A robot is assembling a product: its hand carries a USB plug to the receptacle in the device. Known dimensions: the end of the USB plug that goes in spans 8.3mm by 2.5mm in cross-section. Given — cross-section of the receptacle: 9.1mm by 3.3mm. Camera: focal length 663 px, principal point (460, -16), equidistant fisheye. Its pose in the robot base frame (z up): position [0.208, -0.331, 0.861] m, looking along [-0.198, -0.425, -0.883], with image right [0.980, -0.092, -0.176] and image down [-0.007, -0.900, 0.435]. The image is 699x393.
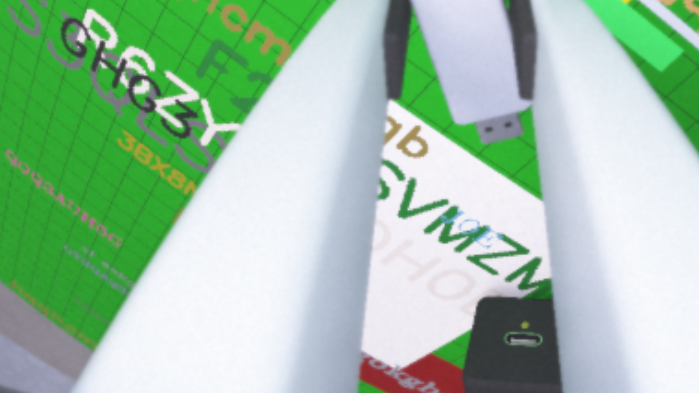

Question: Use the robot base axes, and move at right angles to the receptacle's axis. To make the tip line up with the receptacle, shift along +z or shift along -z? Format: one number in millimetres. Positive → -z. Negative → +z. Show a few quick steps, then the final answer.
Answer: Move right ≈ 1.7 mm, along [0.99, 0.00, -0.16]
Move farther from the camera ≈ 3.7 mm, along [-0.16, 0.00, -0.99]
z: 1.7 × -0.16 + 3.7 × -0.99 = -3.9 mm
Answer: 3.9
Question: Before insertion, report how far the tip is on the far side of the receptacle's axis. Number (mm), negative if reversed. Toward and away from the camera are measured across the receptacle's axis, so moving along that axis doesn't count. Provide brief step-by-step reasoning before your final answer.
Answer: Tip at (502, 137), receptacle at (523, 339)
Gap along the axis ≈ 73.0 mm
Pushed straight in, it lands at (517, 350)
Its miss has a component of 11.4 px closer to the camera
Scale that way ≈ 3.07 px/mm
Offset = 11.4 / 3.07 = 3.7 mm
Answer: -3.7
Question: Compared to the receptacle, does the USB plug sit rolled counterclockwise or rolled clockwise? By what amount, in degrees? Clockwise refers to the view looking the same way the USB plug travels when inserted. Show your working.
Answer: Across its tip, its midline runs from (481, 142) to (524, 132)
Matched to the receptacle, that would run from (481, 139) to (524, 134)
So it's rolled about 10° counterclockwise
Answer: Counterclockwise, 10 deg
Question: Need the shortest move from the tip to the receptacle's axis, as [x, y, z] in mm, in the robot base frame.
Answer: [1.1, 0.0, -3.9]
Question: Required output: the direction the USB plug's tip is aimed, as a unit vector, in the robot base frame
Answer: [0.20, -0.98, 0.01]
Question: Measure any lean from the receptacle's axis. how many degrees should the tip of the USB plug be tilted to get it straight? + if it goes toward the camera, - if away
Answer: -2°
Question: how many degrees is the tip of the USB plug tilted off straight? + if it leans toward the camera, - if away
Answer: +2°
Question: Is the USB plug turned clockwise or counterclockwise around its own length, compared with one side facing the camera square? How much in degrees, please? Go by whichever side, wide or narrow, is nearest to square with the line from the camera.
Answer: Clockwise, 8 deg
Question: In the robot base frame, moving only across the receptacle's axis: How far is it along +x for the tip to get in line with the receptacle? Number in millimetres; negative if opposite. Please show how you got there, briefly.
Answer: Move right ≈ 1.7 mm, along [0.99, 0.00, -0.16]
Move farther from the camera ≈ 3.7 mm, along [-0.16, 0.00, -0.99]
x: 1.7 × 0.99 + 3.7 × -0.16 = 1.1 mm
Answer: 1.1
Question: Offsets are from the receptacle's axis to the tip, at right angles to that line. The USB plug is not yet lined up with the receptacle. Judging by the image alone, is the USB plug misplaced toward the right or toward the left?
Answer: Toward the left
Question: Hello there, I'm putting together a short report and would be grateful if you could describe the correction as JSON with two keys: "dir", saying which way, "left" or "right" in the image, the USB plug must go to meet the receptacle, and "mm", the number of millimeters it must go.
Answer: {"dir": "right", "mm": 1.7}
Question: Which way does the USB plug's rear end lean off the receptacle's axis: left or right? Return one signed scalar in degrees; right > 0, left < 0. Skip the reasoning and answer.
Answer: -11
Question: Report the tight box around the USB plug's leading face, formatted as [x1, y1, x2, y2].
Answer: [481, 129, 524, 144]
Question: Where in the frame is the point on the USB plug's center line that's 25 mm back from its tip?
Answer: (465, 21)
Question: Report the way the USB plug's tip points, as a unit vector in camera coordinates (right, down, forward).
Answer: [0.28, 0.89, 0.37]
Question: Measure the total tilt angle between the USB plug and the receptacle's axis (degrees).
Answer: 11 deg
